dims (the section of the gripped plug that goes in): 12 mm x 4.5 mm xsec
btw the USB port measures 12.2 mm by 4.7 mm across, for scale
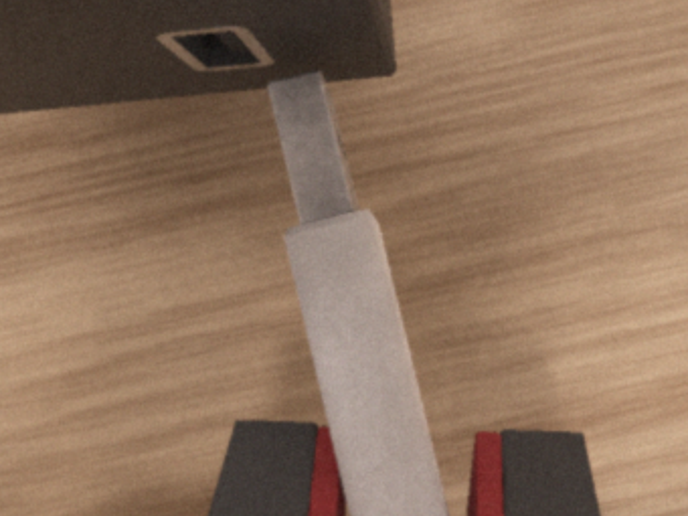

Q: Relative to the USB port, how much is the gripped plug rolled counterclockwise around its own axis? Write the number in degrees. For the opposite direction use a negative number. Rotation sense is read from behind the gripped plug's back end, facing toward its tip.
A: -2
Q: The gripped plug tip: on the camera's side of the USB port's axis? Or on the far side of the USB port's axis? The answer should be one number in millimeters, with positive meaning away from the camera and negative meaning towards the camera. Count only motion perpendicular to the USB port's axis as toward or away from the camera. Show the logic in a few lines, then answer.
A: Tip at (300,88), USB port at (219,50)
Gap along the axis ≈ 2.4 mm
Pushed straight in, it lands at (298,60)
Its miss has a component of 15.4 px away from the camera
Scale that way ≈ 2.67 px/mm
Offset = 15.4 / 2.67 = 5.8 mm
Answer: 5.8
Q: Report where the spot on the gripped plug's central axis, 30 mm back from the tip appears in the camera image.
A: (383,431)
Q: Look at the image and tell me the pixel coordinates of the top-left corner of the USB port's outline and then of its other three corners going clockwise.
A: (169,35), (232,29), (262,62), (207,68)
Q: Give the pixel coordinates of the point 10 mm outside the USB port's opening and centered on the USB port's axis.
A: (229,174)
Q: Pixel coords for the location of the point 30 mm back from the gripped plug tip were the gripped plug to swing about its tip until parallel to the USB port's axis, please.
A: (330,440)
